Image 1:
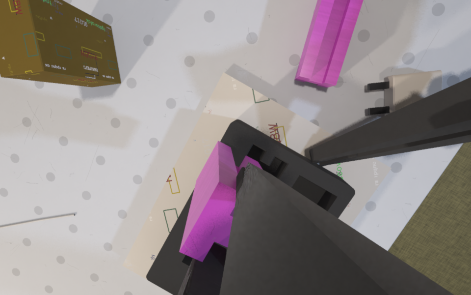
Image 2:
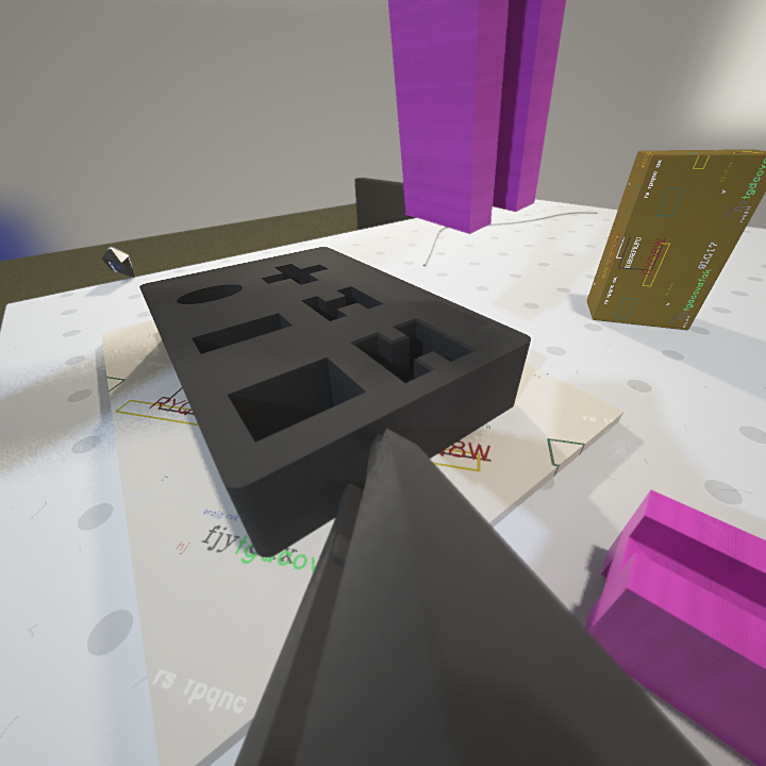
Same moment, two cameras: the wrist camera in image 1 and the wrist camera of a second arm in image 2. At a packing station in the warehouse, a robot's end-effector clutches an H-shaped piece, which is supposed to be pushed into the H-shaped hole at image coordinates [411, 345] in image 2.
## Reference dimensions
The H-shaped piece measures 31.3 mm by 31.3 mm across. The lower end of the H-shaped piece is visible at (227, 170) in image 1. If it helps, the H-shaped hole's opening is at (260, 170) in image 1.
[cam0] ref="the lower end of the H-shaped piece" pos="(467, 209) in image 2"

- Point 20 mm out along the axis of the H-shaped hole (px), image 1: (260, 177)
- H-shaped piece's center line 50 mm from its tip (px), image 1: (231, 200)
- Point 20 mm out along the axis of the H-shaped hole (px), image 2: (413, 298)
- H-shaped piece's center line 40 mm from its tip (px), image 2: (473, 55)
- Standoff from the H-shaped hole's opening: 45.9 mm
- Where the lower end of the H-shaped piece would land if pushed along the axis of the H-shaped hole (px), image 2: (455, 325)
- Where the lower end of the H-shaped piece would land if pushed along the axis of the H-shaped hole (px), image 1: (233, 157)
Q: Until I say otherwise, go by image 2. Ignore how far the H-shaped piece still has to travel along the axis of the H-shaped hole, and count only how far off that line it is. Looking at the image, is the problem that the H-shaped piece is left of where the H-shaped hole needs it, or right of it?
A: It's right of it.
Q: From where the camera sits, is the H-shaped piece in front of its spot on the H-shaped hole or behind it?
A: behind
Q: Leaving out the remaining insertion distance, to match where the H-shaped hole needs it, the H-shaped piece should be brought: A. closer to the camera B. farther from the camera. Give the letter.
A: A
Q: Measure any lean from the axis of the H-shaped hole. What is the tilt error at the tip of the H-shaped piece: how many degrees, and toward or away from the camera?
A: 8° away from the camera
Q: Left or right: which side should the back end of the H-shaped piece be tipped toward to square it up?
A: Right
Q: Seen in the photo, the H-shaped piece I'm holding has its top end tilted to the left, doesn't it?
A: Yes
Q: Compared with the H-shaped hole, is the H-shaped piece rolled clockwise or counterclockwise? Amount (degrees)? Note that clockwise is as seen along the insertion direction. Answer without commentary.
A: 0°
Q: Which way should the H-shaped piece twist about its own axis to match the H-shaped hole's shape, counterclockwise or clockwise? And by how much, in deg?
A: 0°
